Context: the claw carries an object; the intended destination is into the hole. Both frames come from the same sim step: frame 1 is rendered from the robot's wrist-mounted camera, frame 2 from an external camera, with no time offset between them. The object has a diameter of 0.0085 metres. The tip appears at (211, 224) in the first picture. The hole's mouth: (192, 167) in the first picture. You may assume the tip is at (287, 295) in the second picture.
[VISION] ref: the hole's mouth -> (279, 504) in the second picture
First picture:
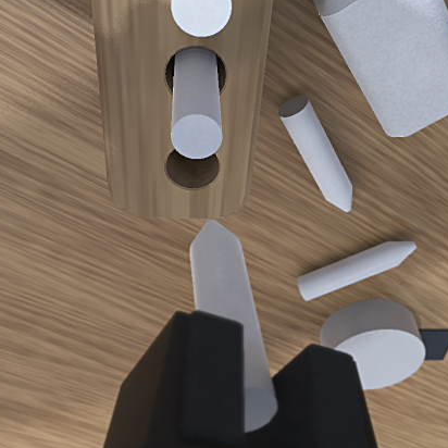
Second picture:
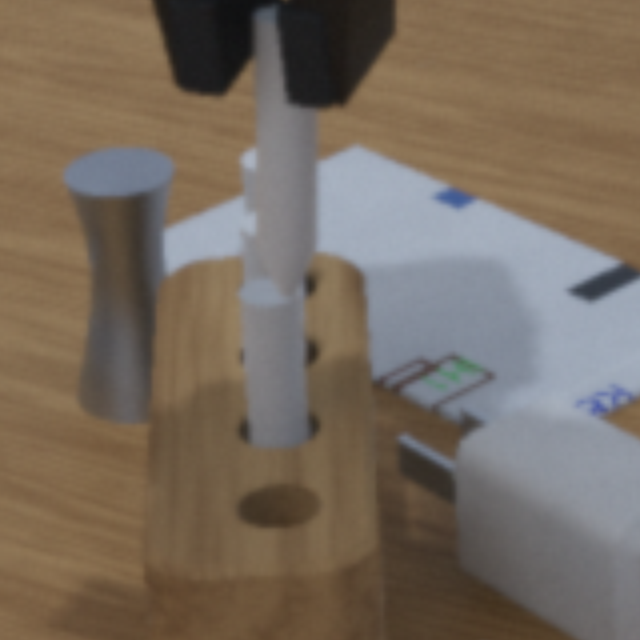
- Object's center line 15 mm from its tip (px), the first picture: (220, 279)
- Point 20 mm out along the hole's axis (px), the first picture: (193, 227)
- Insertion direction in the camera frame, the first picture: [-0.05, -0.68, 0.73]
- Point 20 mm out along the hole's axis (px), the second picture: (269, 378)
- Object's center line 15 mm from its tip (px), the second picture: (287, 191)
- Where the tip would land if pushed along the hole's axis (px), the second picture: (300, 473)
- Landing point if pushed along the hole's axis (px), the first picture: (208, 137)
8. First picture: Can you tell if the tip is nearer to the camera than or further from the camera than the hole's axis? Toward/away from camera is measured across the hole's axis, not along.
Nearer
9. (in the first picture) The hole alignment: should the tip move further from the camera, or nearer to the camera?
Further
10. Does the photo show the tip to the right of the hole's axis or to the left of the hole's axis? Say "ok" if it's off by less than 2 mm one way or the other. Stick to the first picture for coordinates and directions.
Right
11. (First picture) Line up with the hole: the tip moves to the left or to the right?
Left
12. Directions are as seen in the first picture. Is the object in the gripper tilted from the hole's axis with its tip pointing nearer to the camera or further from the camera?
Further
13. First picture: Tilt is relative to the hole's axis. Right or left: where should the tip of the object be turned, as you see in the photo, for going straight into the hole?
right
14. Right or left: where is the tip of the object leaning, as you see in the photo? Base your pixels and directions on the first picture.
left
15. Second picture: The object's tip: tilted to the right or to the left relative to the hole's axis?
Left
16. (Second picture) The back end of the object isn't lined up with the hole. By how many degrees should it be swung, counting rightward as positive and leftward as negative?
-4°
